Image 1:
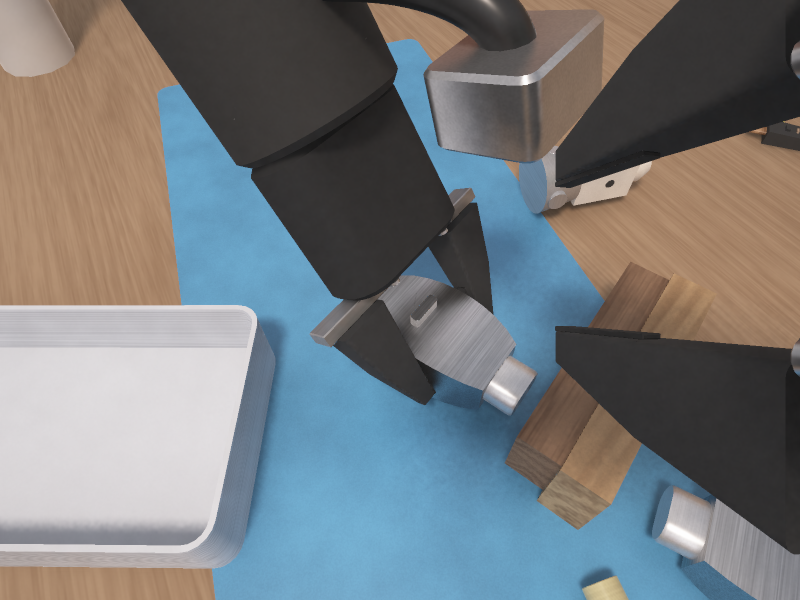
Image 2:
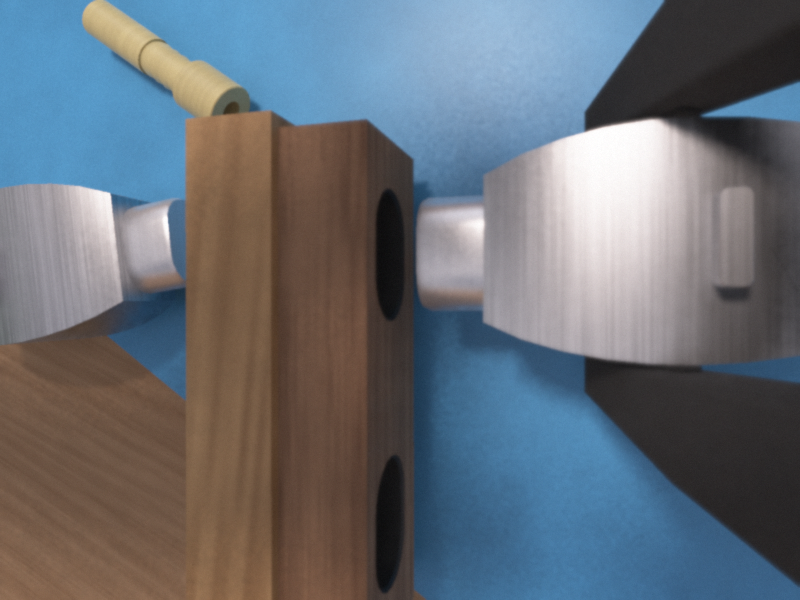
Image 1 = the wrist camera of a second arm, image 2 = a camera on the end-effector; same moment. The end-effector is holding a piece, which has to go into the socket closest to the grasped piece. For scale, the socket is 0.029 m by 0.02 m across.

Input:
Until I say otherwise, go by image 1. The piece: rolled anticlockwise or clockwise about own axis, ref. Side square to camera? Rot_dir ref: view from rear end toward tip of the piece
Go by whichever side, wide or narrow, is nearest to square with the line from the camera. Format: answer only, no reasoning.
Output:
Anticlockwise

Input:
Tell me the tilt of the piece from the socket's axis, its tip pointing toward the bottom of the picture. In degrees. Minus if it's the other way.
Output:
0

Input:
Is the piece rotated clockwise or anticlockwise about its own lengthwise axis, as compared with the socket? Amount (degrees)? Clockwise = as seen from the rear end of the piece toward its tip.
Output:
0°

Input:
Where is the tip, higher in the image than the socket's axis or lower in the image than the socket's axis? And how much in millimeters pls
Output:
Lower, 0.3 mm

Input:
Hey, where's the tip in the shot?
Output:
[524, 394]

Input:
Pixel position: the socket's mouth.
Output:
[540, 403]

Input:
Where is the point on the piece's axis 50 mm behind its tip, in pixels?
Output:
[436, 339]

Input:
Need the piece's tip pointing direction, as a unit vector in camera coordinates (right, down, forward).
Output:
[0.80, 0.49, -0.36]

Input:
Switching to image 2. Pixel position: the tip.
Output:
[425, 254]

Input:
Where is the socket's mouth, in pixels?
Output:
[391, 255]

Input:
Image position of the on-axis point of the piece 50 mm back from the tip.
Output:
[663, 248]

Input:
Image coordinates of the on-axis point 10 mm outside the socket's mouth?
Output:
[433, 254]

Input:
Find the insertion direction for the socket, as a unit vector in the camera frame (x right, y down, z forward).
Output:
[-0.96, 0.00, 0.27]

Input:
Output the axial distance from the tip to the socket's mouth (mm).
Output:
8.1 mm

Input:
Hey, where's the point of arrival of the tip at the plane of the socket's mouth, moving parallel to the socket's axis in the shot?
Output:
[391, 255]

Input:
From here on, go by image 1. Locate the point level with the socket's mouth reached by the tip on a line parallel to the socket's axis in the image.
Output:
[540, 404]
